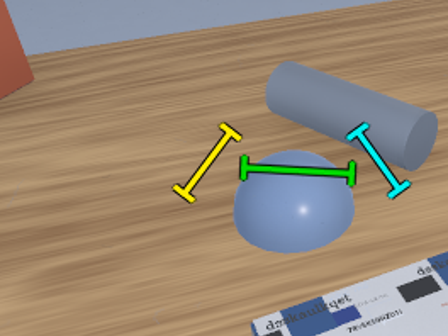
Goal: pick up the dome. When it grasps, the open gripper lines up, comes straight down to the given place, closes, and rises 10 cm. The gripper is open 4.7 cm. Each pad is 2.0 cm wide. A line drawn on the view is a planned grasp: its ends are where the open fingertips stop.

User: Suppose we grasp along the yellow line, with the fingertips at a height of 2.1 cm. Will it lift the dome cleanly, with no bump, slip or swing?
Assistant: No.
